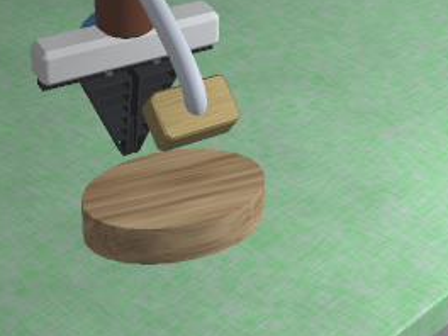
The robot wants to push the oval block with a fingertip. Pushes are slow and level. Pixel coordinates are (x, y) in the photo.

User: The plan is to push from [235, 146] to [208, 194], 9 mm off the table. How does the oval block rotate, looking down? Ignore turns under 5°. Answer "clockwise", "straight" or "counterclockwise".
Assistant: clockwise
